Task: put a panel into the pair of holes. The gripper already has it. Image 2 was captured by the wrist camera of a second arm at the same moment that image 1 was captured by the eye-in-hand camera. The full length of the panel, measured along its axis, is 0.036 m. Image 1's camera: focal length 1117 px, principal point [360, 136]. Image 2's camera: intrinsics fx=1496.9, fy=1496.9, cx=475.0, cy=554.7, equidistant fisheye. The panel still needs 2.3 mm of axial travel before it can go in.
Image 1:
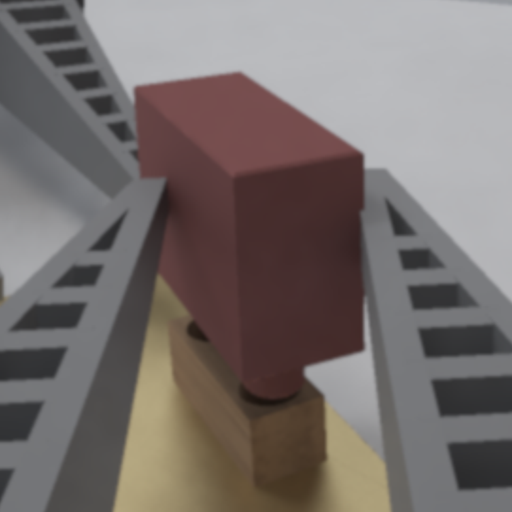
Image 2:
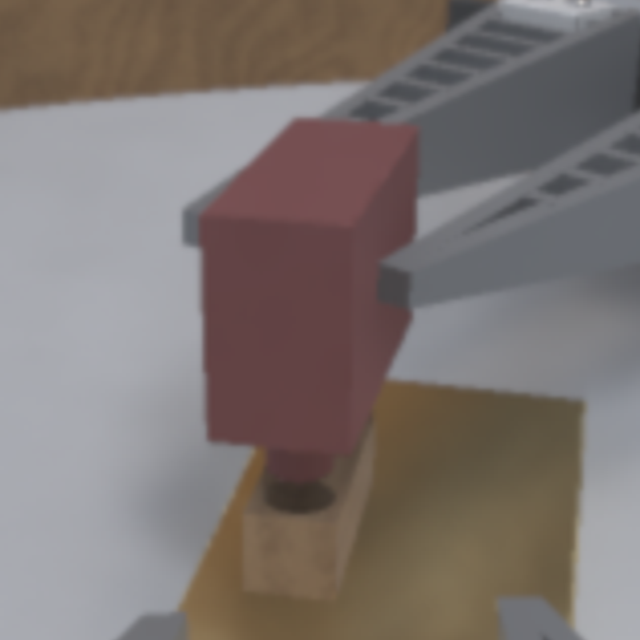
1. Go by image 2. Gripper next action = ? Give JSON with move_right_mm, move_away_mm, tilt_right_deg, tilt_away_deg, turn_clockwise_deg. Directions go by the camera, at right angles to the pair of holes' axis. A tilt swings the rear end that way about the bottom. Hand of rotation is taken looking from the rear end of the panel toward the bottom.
{"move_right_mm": -0.5, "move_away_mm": -2.9, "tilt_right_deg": 2, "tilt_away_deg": 1, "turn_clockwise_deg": -3}
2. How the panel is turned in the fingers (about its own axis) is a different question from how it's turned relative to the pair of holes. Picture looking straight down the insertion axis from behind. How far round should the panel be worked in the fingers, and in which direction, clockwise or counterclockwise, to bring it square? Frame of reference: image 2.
24° clockwise
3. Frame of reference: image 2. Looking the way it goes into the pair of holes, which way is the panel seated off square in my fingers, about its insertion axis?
Counterclockwise
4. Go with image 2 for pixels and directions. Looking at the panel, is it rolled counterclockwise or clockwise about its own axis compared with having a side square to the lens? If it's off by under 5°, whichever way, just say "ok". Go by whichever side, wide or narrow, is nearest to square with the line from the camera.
clockwise
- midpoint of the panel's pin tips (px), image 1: [248, 351]
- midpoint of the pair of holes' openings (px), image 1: [241, 356]
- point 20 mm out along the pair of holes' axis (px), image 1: [232, 233]
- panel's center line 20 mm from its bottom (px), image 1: [242, 224]
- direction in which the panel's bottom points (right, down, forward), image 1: [0.01, 0.94, 0.33]
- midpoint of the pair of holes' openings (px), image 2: [313, 459]
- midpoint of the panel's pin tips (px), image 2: [318, 433]
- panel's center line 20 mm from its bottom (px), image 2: [318, 287]
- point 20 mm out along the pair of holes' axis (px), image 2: [318, 313]
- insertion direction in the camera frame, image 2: [-0.08, 0.85, 0.51]
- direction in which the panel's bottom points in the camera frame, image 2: [-0.05, 0.85, 0.52]
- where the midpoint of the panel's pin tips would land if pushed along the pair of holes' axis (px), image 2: [318, 449]
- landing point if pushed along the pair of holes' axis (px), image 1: [249, 365]
